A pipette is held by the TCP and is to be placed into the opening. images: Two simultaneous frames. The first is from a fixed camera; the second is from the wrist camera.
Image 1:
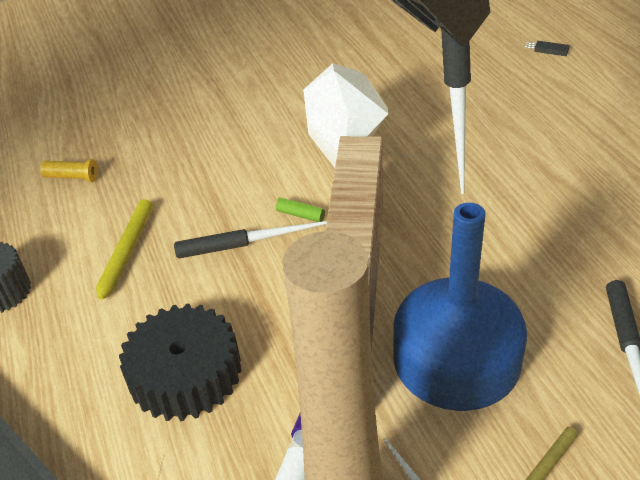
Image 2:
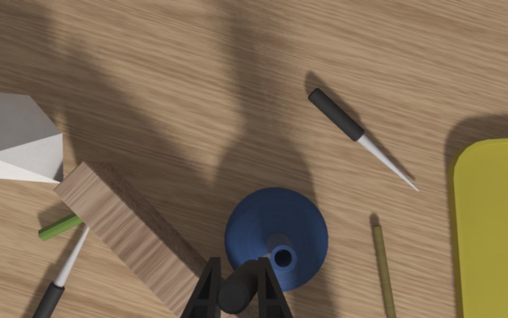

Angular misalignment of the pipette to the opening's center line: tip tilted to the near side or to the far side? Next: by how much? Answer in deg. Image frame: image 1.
6° to the near side
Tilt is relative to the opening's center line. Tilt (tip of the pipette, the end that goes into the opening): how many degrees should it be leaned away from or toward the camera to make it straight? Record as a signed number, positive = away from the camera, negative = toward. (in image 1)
6°
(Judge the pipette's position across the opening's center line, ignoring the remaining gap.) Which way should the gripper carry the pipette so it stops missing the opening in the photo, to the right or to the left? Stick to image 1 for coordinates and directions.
It should carry it to the right.
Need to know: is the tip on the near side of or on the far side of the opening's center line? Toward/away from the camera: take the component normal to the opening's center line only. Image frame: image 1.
far side
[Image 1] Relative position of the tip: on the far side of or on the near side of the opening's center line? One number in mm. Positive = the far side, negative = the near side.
+5.4
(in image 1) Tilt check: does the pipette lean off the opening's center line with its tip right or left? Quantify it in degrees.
6° right
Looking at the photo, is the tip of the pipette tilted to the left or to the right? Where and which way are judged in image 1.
To the right.
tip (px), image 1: x=462, y=193
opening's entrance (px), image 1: x=469, y=212
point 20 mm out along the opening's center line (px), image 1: x=473, y=168
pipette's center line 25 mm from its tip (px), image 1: x=460, y=133
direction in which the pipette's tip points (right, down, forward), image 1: [0.14, 0.79, 0.60]
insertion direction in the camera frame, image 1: [0.06, 0.72, 0.69]
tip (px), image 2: x=269, y=254
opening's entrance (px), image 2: x=283, y=258
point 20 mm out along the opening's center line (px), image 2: x=286, y=266
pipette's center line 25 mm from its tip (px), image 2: x=261, y=263
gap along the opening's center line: 4.1 mm
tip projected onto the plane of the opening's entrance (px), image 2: x=268, y=253
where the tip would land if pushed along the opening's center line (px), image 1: x=462, y=201
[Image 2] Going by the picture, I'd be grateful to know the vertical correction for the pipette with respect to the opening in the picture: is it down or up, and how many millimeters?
Down, 2.1 mm
